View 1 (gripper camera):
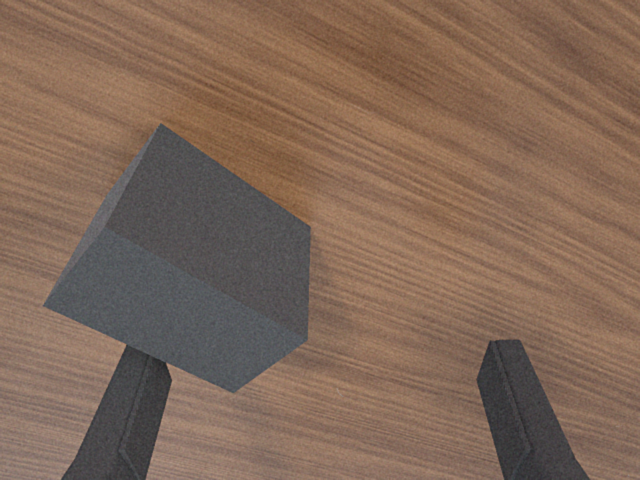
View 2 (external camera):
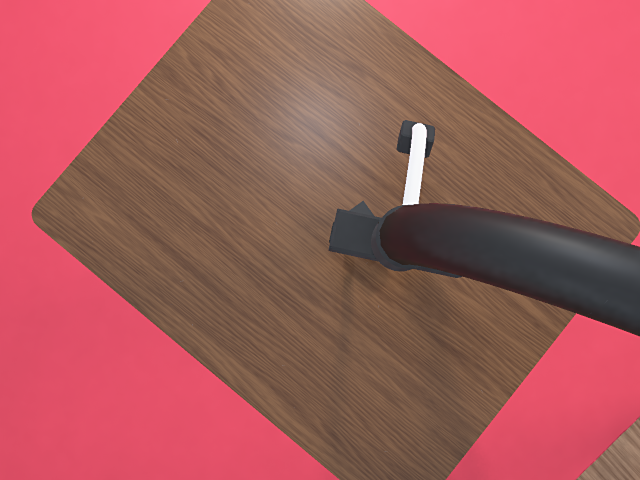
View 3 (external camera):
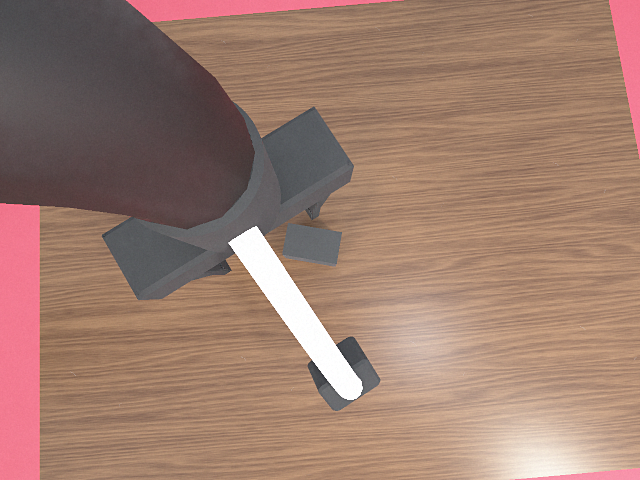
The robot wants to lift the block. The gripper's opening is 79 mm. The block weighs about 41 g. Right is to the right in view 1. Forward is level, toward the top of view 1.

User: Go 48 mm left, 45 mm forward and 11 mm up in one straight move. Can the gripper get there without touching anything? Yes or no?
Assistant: Yes
